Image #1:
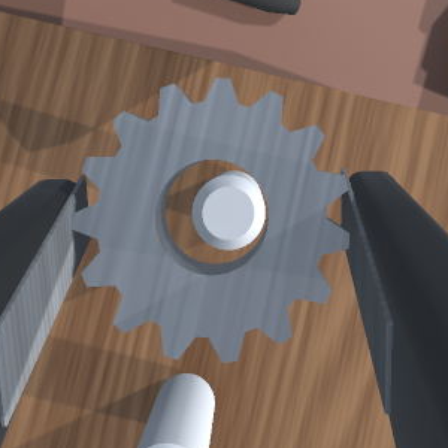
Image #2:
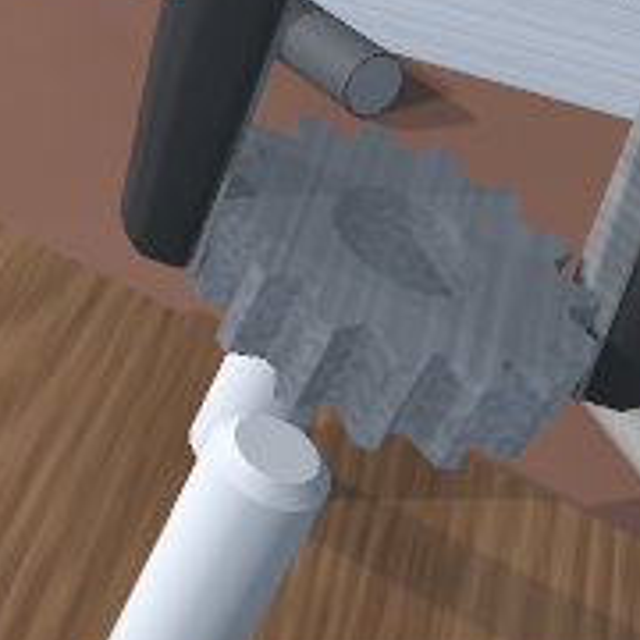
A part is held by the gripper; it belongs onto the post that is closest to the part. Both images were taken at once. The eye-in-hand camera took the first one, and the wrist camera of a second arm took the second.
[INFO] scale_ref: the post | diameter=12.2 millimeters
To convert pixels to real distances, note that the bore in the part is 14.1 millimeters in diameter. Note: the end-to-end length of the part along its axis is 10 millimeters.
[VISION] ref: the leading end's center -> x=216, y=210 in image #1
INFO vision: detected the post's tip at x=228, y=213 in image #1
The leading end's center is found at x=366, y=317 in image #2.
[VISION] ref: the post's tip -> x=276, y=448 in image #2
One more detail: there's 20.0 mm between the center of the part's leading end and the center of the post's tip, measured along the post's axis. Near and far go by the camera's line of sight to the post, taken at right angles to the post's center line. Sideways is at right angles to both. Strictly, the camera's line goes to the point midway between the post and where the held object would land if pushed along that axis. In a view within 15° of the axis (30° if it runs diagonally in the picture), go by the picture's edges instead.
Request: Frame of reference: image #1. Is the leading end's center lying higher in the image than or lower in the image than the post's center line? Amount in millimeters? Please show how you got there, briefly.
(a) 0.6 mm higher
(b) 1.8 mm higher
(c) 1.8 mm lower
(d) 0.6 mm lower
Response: Leading end at x=216, y=210, post at x=228, y=213
Gap along the axis ≈ 20.0 mm
Pushed straight on, it lands at x=221, y=201
Its miss has a component of 11.3 px up in the image
Scale that way ≈ 6.22 px/mm
Offset = 11.3 / 6.22 = 1.8 mm
So: b
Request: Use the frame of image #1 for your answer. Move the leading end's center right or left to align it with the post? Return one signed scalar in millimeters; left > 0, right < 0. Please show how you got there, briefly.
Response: Leading end at x=216, y=210, post at x=228, y=213
Gap along the axis ≈ 20.0 mm
Pushed straight on, it lands at x=221, y=201
Its miss has a component of 6.6 px left
Scale that way ≈ 6.09 px/mm
Offset = 6.6 / 6.09 = 1.1 mm
So: -1.1
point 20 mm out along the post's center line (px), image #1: x=224, y=224
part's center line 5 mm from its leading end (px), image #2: x=388, y=277
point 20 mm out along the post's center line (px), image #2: x=354, y=300
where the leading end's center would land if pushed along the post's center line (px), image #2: x=287, y=465
